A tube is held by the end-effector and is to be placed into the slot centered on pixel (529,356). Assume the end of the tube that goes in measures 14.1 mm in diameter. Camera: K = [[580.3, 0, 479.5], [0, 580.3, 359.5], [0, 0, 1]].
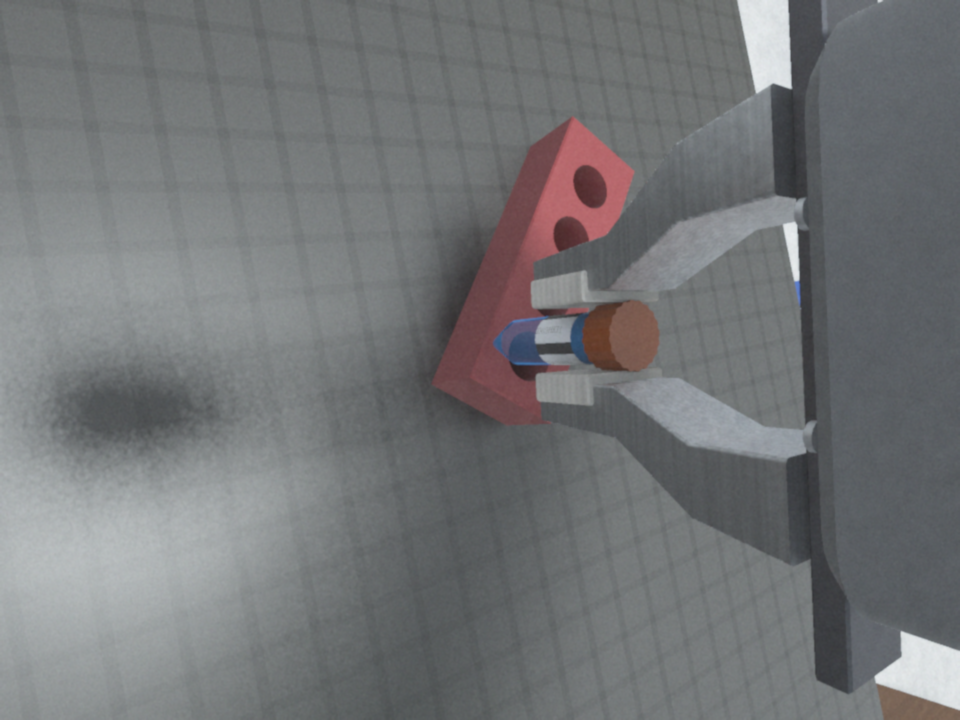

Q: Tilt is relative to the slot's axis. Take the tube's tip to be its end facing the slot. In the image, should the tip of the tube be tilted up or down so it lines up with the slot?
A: down

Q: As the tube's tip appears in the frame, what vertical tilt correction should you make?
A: Tip tilted down

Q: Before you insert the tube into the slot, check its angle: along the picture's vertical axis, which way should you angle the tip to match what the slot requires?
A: Down

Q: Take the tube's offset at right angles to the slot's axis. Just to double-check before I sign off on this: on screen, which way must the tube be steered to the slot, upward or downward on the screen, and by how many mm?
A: Downward, 7 mm

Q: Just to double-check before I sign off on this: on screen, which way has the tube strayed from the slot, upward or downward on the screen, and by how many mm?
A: Upward, 7 mm

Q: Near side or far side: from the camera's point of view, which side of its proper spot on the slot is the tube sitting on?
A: Near side

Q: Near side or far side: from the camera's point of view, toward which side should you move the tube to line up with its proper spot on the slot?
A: Far side

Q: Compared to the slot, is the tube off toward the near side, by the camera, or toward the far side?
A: Toward the near side, 14 mm.
